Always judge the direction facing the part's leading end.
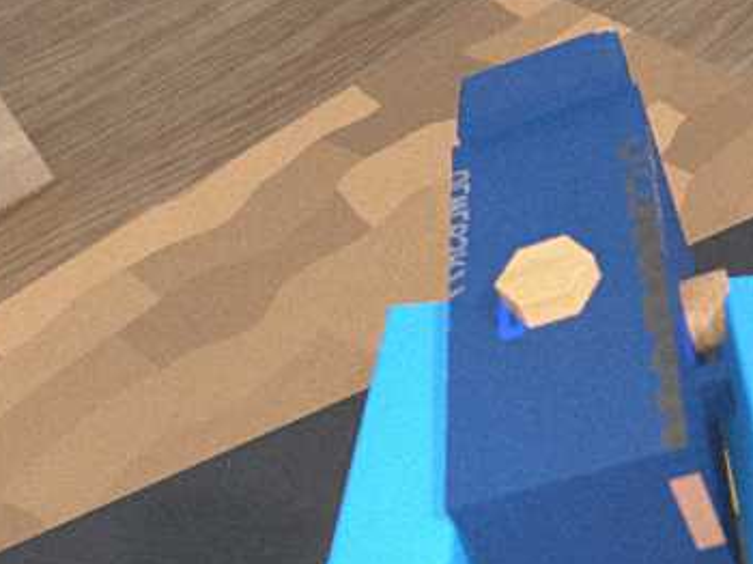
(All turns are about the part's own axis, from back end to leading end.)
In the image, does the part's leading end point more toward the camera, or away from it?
away

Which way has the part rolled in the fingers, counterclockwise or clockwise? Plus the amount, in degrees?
clockwise, 15.0°

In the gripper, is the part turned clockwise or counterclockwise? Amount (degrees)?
clockwise, 15.0°
